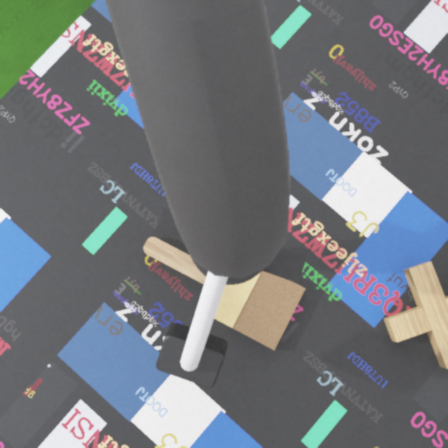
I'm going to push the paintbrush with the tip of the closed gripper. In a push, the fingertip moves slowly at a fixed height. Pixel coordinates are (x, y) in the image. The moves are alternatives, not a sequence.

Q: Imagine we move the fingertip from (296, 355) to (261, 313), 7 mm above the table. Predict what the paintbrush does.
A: It slides along with almost no turn.

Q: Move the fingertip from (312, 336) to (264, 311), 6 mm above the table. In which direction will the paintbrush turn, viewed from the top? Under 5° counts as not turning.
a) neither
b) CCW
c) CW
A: a

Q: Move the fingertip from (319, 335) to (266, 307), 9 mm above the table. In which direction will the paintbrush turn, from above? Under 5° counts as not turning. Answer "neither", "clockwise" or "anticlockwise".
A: neither

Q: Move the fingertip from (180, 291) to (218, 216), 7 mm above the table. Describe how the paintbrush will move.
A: It slides, and turns clockwise by about 45° (seen from above).

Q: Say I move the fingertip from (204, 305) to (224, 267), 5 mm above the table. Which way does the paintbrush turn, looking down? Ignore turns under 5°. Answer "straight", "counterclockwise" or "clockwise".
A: clockwise

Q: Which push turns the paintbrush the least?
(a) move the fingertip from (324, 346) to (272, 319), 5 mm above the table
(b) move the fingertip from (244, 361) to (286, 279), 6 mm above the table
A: (a)
